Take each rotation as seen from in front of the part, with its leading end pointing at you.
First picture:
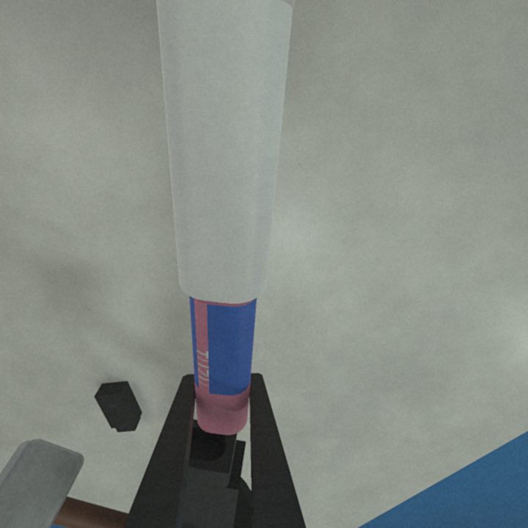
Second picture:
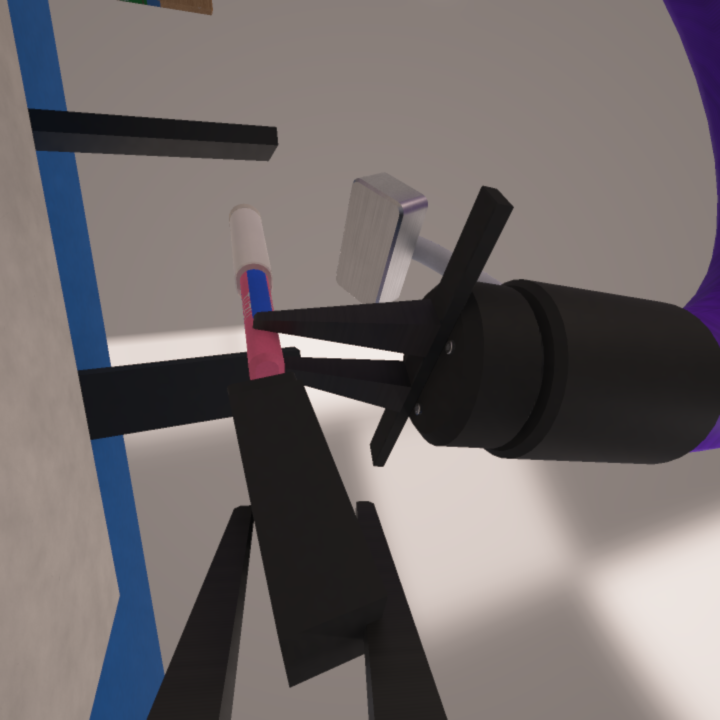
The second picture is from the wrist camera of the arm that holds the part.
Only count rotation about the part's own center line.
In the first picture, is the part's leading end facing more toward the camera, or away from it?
Toward

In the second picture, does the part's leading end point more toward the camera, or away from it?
Away
